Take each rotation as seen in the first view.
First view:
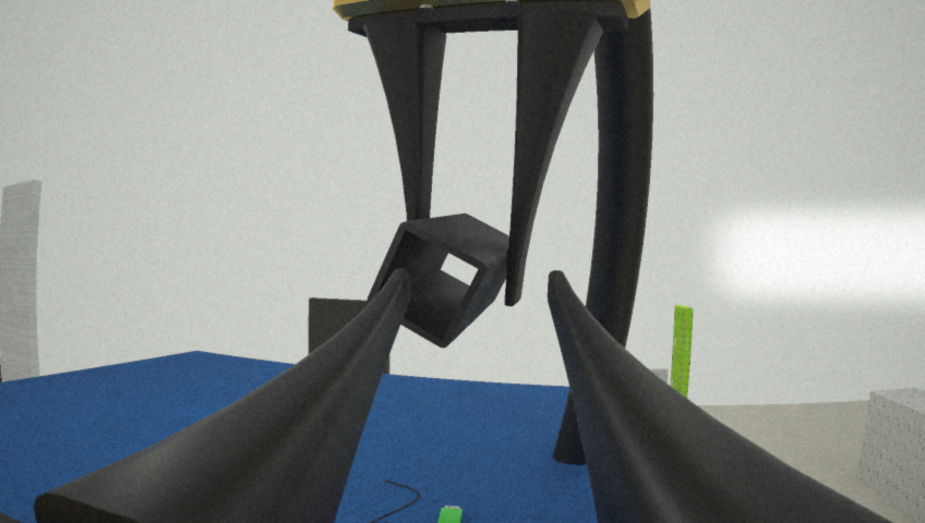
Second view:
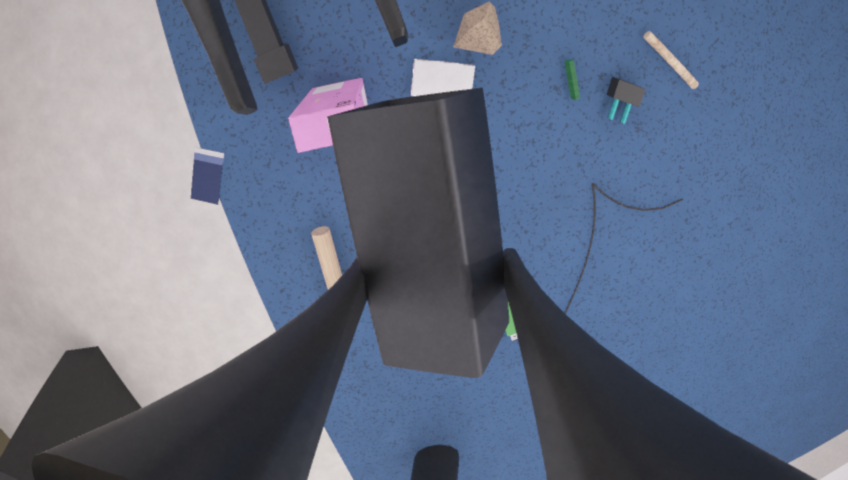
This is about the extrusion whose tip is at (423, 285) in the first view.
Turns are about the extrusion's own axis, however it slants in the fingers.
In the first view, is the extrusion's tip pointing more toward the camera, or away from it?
toward
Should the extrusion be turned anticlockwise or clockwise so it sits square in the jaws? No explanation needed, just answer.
anticlockwise
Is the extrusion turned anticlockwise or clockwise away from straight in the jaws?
clockwise
